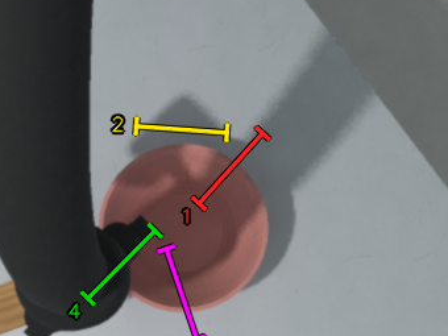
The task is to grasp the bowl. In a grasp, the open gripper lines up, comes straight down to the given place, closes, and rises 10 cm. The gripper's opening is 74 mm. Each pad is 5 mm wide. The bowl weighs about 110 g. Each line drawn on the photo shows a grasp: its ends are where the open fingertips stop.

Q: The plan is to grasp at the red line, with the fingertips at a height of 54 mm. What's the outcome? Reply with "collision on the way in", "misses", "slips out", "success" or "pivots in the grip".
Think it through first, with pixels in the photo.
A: Open fingertips: (199, 203) and (262, 133)
Way in: clear.
Between the pads: nothing. They close 4 mm short of it.
Answer: misses
